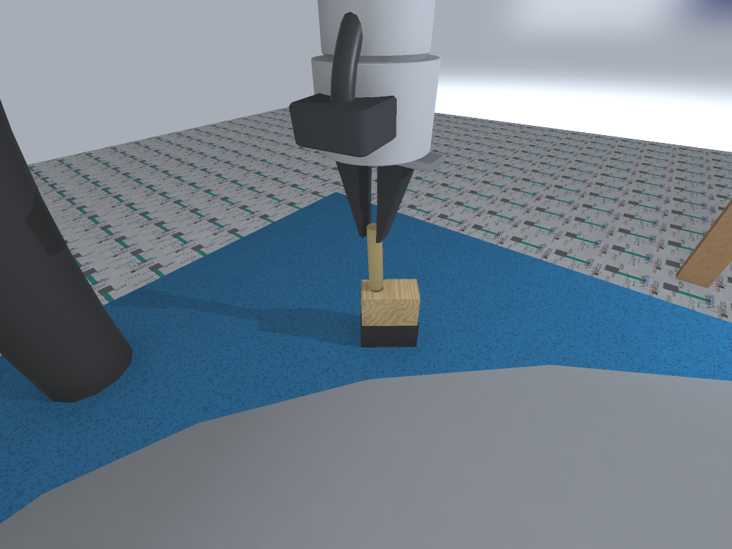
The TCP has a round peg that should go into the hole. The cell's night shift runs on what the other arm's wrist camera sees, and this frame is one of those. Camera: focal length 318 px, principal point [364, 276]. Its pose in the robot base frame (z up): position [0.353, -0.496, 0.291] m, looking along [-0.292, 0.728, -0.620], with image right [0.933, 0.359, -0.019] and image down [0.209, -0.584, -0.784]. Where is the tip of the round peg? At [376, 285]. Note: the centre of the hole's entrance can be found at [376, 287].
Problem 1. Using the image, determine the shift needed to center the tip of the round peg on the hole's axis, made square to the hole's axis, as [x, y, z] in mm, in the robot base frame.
[0.0, 0.1, 0.0]

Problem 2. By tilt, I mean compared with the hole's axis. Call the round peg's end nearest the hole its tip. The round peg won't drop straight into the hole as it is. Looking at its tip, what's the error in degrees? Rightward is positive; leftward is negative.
+2°

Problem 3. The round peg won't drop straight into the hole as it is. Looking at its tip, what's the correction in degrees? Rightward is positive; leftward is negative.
-2°

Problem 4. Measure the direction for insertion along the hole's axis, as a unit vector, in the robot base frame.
[0.00, 0.00, -1.00]
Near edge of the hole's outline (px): [376, 292]
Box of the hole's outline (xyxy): [369, 283, 383, 292]
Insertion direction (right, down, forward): [0.02, 0.78, 0.62]
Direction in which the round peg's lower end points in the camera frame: [0.05, 0.79, 0.61]
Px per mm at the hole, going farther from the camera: 0.6
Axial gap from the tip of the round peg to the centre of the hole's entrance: 2.3 mm
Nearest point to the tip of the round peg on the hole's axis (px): [376, 285]
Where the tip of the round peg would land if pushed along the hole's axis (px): [376, 287]
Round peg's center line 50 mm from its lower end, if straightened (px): [376, 244]
